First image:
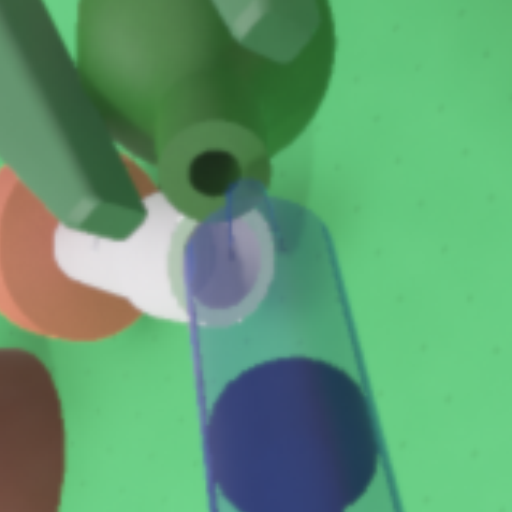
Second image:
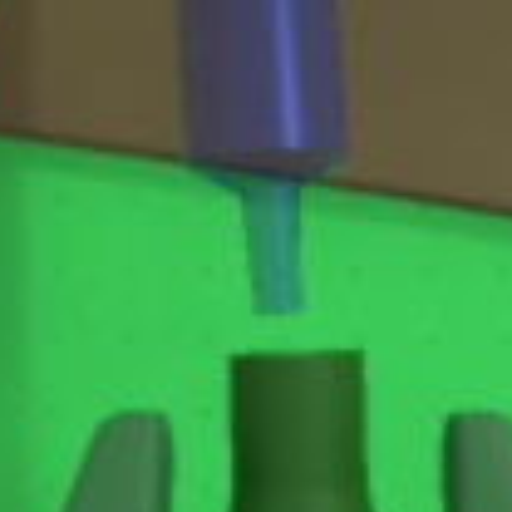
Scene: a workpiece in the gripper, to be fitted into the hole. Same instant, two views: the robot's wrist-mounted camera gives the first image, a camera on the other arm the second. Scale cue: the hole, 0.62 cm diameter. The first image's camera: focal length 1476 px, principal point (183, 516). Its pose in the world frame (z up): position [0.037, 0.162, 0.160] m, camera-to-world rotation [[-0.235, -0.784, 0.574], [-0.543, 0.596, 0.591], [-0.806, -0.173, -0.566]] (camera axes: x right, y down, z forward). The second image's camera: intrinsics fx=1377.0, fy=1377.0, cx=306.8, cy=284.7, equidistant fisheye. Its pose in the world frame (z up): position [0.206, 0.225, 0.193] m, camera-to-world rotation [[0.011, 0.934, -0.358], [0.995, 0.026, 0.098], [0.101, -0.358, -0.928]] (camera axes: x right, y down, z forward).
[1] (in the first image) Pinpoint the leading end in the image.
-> (247, 197)
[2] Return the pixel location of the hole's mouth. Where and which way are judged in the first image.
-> (214, 173)
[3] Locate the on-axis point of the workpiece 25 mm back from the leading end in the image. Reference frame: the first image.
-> (269, 317)
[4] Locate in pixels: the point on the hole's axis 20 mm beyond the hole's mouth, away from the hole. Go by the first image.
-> (221, 268)
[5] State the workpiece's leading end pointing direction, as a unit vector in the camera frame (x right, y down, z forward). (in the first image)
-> [-0.06, -0.65, 0.76]
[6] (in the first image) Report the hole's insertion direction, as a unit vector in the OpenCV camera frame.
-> [-0.02, -0.67, 0.74]
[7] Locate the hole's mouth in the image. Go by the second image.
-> (296, 352)
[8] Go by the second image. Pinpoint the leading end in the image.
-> (278, 312)
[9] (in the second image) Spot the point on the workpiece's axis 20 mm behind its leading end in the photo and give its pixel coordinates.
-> (264, 114)
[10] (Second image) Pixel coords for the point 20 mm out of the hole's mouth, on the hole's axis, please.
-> (290, 147)
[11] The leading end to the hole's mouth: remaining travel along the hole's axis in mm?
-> 4.1 mm
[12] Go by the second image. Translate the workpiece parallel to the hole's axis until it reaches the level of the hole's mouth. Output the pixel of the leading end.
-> (279, 354)
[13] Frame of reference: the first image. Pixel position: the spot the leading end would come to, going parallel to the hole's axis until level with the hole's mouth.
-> (245, 178)
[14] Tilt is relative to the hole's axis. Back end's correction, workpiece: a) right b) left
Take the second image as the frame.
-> a
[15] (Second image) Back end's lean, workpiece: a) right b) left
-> b
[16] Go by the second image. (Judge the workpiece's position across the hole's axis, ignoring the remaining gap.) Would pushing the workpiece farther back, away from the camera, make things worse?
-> Yes
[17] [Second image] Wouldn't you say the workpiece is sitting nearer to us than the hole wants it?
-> No
